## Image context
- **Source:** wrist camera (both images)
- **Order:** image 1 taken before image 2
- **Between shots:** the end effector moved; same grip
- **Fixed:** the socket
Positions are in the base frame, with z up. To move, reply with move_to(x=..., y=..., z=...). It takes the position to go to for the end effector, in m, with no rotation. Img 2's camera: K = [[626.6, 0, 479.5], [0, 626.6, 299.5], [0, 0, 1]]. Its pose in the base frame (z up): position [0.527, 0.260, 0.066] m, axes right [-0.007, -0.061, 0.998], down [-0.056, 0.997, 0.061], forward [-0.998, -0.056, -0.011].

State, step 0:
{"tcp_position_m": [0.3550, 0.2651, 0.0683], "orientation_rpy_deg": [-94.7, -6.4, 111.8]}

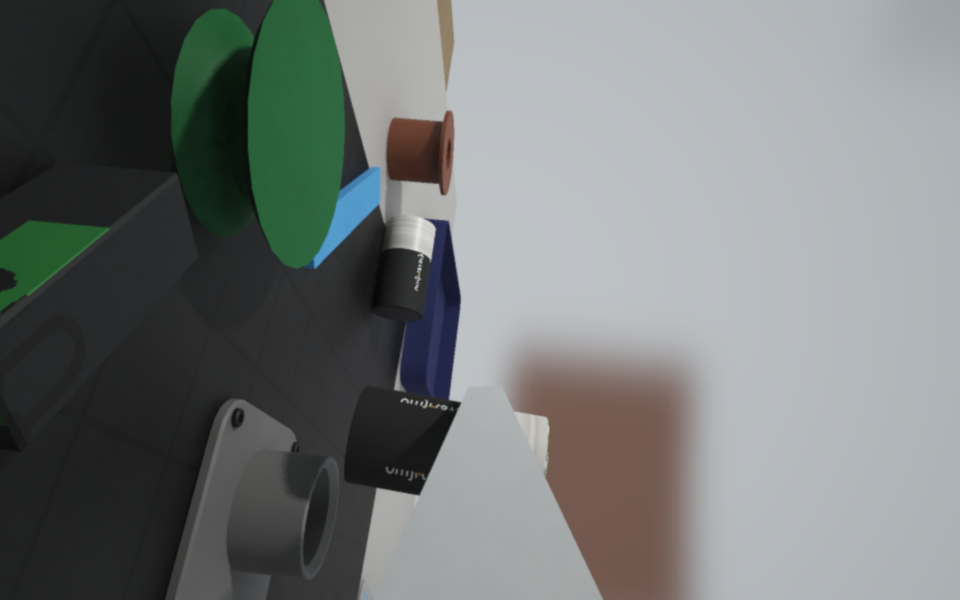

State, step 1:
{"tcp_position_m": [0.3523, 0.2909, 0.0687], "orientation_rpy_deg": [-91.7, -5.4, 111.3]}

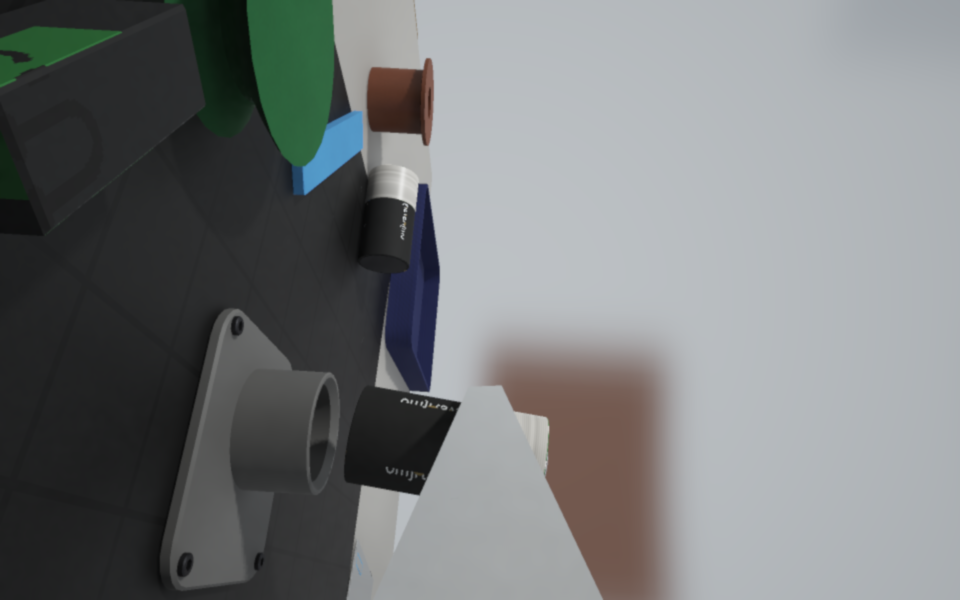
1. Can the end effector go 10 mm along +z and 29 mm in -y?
move_to(x=0.3523, y=0.2619, z=0.0787)
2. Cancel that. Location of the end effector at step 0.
[0.3550, 0.2651, 0.0683]
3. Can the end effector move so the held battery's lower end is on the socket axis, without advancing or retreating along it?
move_to(x=0.3469, y=0.2923, z=0.0687)
